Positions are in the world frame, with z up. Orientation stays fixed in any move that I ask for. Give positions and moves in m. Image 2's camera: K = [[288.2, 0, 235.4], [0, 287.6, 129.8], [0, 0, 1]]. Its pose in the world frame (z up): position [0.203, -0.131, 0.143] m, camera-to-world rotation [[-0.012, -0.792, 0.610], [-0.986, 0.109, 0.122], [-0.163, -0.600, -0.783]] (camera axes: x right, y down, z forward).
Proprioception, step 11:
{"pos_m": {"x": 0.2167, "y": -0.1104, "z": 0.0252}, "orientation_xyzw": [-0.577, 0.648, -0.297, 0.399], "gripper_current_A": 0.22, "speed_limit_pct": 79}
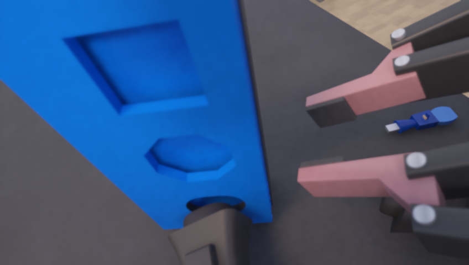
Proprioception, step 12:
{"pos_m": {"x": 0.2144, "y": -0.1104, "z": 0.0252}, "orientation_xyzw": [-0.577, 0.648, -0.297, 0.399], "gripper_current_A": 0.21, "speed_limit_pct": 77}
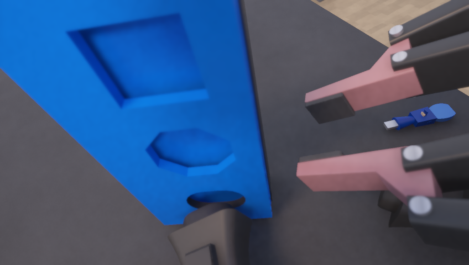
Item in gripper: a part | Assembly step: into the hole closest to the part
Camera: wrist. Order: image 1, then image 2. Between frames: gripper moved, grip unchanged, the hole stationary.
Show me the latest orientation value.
[-0.577, 0.648, -0.297, 0.399]
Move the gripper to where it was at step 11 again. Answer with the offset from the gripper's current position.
{"x": 0.0023, "y": 0.0000, "z": 0.0000}
